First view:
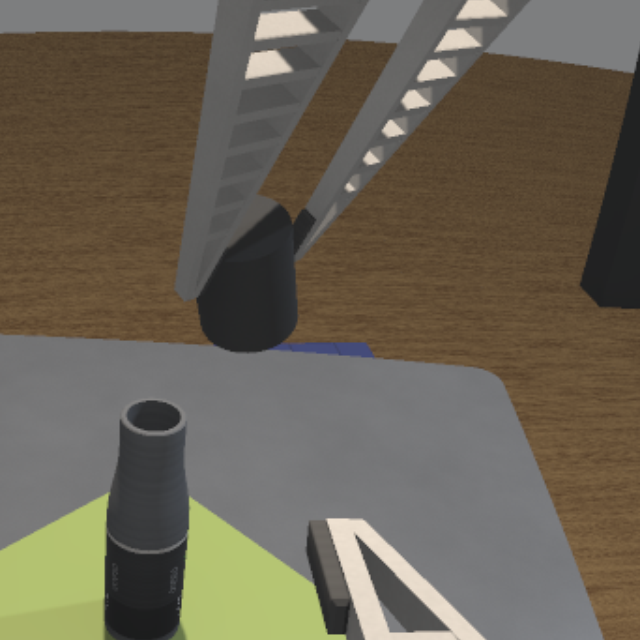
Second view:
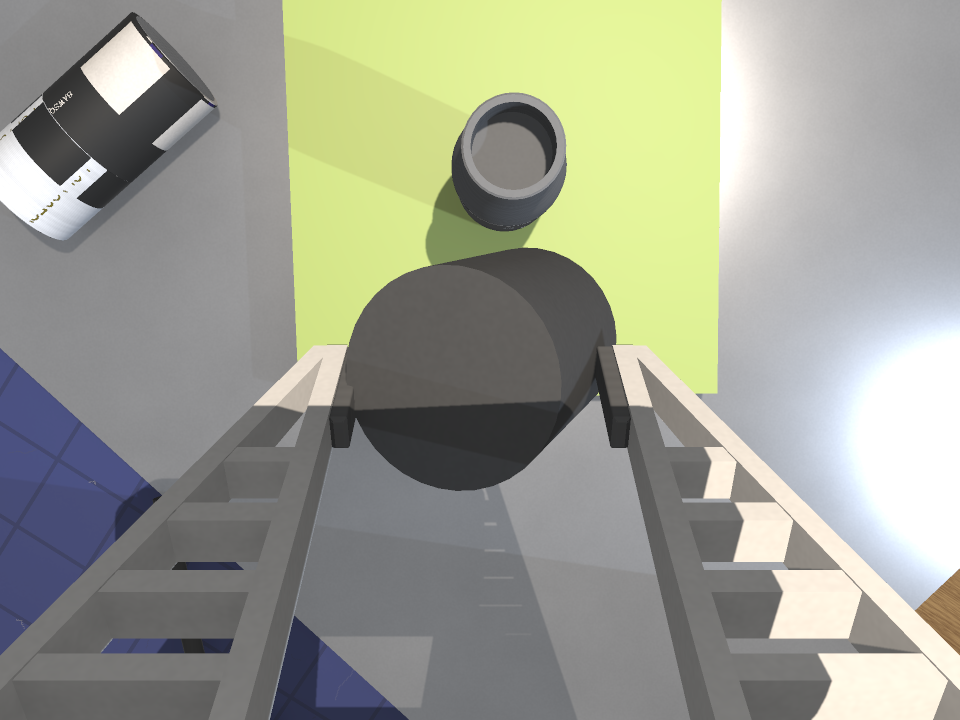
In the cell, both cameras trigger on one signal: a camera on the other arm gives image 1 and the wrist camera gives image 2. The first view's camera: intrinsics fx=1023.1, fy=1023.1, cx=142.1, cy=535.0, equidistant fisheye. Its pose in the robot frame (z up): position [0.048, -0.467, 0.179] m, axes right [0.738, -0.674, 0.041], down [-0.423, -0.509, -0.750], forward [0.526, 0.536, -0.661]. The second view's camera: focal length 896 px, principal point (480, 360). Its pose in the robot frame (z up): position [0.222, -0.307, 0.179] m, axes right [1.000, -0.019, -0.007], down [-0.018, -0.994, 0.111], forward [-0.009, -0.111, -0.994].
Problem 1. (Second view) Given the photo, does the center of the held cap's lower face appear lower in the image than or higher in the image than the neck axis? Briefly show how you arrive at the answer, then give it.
Leading end at (528, 336), neck at (513, 146)
Gap along the axis ≈ 48.5 mm
Pushed straight on, it lands at (516, 315)
Its miss has a component of 169.6 px down in the image
Scale that way ≈ 5.2 px/mm
Offset = 169.6 / 5.2 = 32.6 mm
Final answer: Lower

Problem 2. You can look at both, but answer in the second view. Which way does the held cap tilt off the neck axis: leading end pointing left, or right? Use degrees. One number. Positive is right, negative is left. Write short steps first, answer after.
Leading end at (528, 336)
30 mm back along its center line: (453, 378)
If it were straight, that would be at (541, 360)
The difference has a component of 87.8 px left
At about 9.08 px/mm, that's 87.8 / 9.08 = 9.7 mm
Its back end leans asin(9.7 / 30) = 19° that way, so its leading end points right
Final answer: +19

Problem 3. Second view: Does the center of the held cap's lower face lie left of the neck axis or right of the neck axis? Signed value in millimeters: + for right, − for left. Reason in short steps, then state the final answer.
Leading end at (528, 336), neck at (513, 146)
Gap along the axis ≈ 48.5 mm
Pushed straight on, it lands at (516, 315)
Its miss has a component of 4.0 px right
Scale that way ≈ 5.15 px/mm
Offset = 4.0 / 5.15 = 0.8 mm
Final answer: +0.8

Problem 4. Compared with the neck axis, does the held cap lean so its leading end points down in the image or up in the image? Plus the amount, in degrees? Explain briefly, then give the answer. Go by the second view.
Leading end at (528, 336)
30 mm back along its center line: (453, 378)
If it were straight, that would be at (541, 360)
The difference has a component of 19.4 px down in the image
At about 9.01 px/mm, that's 19.4 / 9.01 = 2.2 mm
Its back end leans asin(2.2 / 30) = 4° that way, so its leading end points up in the image
Final answer: Up, 4 degrees

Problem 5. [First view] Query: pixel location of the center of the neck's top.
(153, 415)

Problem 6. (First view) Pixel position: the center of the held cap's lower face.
(249, 318)

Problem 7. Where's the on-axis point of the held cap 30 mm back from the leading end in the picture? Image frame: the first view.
(239, 230)

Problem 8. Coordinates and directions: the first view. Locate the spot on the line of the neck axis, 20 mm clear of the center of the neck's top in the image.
(157, 359)

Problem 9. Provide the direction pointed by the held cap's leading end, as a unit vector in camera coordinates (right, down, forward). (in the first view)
[0.16, 0.54, 0.83]

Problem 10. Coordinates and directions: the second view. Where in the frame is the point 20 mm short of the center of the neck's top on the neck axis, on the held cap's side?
(517, 131)

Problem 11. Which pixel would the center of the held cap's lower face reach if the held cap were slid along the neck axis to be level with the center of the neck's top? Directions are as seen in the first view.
(231, 466)
